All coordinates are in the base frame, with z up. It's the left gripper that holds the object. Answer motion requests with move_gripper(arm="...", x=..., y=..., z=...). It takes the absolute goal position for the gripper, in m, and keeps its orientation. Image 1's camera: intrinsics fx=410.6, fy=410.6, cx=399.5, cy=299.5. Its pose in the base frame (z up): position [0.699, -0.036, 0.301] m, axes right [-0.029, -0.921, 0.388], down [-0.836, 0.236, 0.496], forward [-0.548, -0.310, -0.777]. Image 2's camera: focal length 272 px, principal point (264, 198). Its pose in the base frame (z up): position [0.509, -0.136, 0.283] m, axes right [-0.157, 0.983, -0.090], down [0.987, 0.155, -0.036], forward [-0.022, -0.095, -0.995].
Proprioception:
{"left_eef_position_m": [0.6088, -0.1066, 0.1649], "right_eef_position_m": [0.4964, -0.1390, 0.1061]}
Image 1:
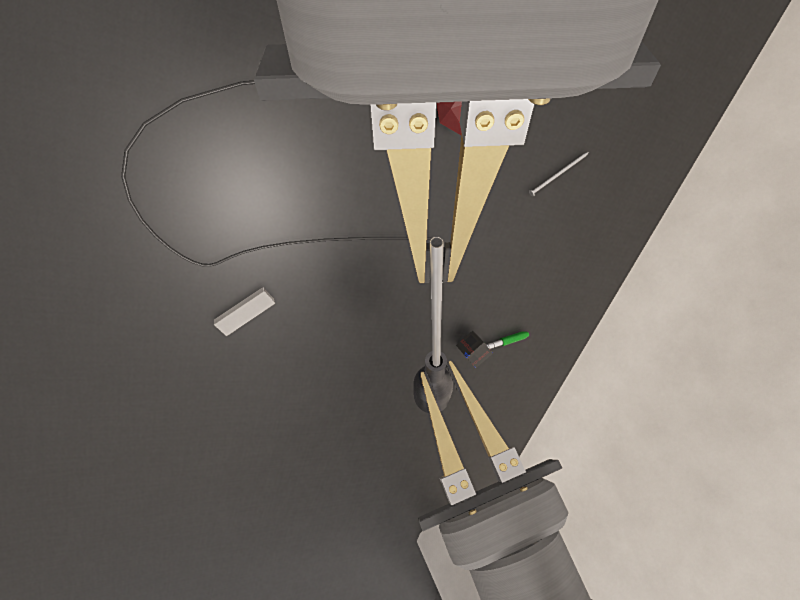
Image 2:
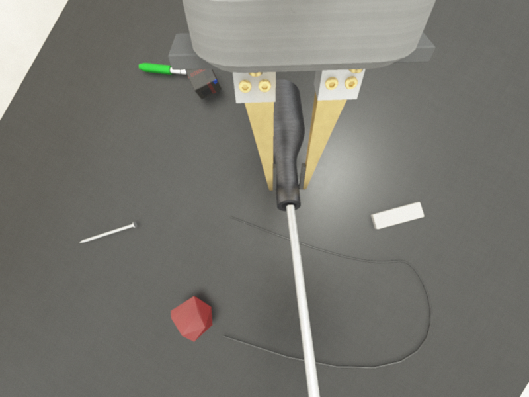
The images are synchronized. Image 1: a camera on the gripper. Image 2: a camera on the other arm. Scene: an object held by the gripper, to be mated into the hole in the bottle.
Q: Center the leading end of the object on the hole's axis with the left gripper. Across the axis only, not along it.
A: move_gripper(arm="left", x=0.6098, y=-0.1072, z=0.1633)
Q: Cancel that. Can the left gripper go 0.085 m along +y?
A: move_gripper(arm="left", x=0.6088, y=-0.0216, z=0.1649)
